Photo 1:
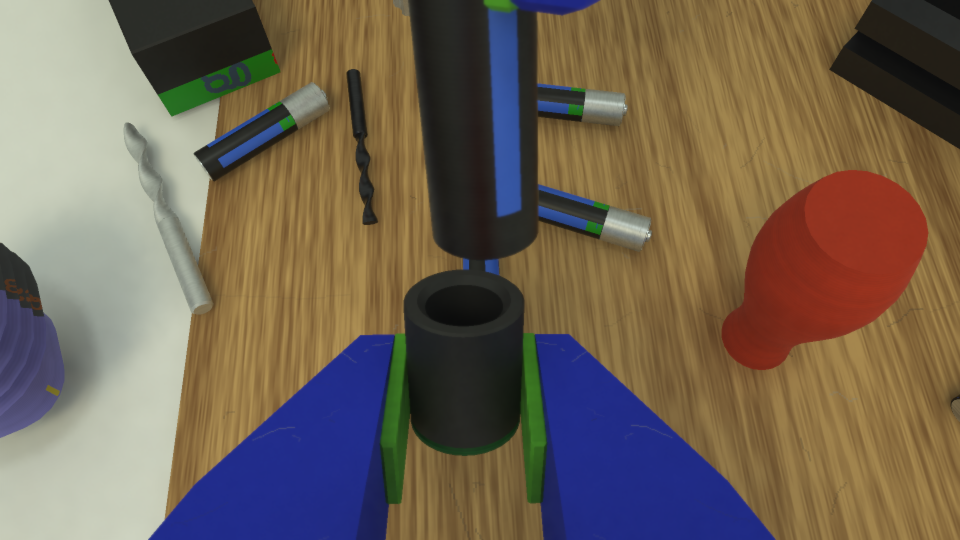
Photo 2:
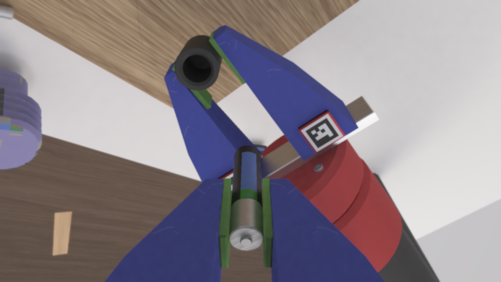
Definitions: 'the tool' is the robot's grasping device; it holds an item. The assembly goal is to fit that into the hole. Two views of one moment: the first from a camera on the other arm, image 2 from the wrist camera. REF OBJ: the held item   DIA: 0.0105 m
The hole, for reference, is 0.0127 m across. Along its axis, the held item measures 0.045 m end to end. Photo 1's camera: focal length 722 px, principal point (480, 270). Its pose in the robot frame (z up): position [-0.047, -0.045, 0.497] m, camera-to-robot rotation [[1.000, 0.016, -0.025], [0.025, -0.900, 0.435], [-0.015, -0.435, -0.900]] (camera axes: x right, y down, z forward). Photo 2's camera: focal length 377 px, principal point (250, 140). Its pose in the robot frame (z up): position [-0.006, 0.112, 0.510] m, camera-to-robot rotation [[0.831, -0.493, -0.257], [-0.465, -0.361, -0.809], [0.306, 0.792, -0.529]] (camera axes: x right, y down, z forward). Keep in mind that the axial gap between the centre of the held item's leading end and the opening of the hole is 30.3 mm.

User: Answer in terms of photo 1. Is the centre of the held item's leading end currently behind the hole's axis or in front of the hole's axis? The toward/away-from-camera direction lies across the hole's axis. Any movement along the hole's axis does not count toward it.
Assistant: In front
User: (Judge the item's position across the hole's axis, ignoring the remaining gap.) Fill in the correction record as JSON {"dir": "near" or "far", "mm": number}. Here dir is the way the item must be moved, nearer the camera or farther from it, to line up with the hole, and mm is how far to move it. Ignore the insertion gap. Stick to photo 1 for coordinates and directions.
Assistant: {"dir": "far", "mm": 34}
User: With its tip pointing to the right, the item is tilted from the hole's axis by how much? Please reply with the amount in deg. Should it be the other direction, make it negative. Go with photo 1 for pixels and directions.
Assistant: 3.1
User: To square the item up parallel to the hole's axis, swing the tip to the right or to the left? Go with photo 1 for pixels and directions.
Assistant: Left
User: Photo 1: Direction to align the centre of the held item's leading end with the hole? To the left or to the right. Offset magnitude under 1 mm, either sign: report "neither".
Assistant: Left
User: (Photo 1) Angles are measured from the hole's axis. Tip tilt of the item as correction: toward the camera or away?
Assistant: As correction, the tip should be tilted 4.0° toward the camera.
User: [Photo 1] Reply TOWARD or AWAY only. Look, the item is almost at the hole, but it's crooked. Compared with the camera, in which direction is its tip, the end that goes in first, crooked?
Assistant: AWAY
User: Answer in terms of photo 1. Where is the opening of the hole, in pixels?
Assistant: (464, 299)
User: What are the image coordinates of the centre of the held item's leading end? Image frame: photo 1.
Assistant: (485, 233)
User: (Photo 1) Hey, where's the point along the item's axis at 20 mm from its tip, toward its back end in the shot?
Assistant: (474, 30)
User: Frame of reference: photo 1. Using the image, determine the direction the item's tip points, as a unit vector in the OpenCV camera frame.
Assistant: [0.05, 0.82, 0.57]
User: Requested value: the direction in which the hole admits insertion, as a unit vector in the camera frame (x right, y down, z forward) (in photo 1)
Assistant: [0.00, 0.86, 0.51]
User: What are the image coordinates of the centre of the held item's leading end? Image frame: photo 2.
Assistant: (247, 155)
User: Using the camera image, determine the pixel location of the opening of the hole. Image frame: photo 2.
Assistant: (196, 69)
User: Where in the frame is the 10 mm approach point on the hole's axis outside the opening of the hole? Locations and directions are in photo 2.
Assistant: (193, 76)
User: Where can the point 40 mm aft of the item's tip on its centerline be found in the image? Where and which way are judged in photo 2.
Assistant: (246, 229)
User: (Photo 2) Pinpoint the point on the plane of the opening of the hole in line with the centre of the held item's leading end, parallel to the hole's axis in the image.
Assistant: (247, 123)
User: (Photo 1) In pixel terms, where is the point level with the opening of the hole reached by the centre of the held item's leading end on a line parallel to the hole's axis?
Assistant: (484, 454)
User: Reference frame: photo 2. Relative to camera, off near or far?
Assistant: Far
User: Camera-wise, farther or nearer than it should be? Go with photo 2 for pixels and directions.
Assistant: Farther
